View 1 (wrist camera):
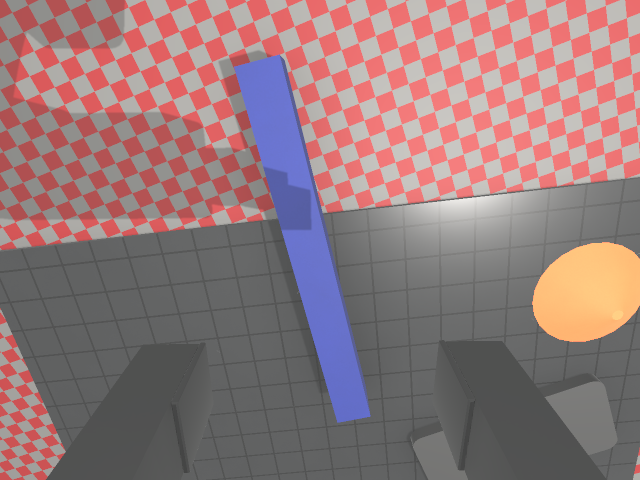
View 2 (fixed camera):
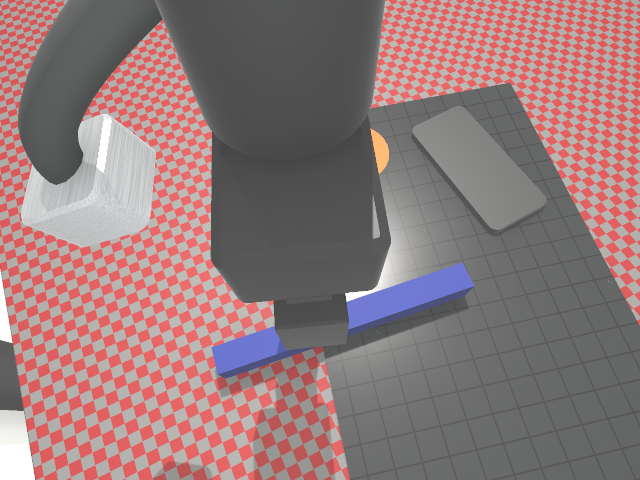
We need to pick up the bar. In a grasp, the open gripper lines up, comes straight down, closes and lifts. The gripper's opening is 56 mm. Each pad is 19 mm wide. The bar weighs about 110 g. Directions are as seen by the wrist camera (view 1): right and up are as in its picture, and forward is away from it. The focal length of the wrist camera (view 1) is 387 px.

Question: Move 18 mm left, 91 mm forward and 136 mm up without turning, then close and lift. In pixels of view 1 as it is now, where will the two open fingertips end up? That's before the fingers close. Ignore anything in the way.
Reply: (226, 27) and (342, 26)

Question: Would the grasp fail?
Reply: Yes
